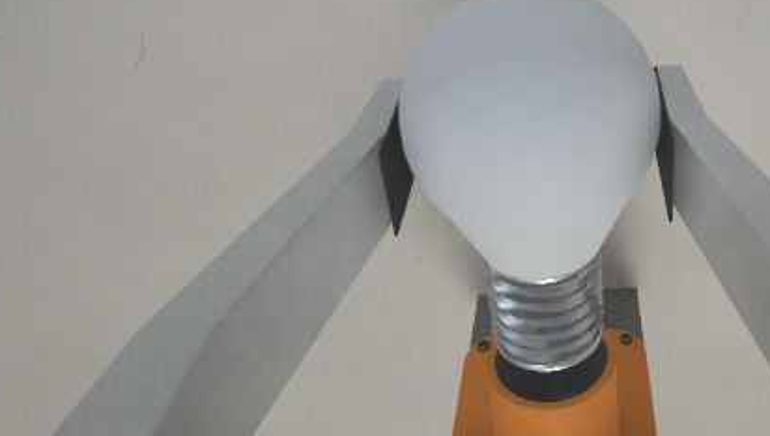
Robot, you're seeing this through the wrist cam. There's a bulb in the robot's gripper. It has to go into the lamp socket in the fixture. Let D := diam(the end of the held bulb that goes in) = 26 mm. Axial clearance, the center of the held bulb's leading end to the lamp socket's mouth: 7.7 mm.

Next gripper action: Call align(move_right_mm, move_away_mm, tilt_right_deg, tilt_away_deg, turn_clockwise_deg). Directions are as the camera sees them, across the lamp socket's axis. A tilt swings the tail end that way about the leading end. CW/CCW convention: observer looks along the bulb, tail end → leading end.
align(0.1, 0.2, 0, 0, 0)
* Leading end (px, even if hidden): [548, 331]
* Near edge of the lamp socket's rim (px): [555, 402]
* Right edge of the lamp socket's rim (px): [607, 350]
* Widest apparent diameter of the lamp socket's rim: 113 px
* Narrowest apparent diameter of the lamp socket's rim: 85 px
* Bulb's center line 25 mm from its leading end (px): [541, 243]
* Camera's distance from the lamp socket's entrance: 18.9 cm
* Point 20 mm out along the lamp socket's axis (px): [546, 289]
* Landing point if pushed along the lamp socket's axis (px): [550, 357]
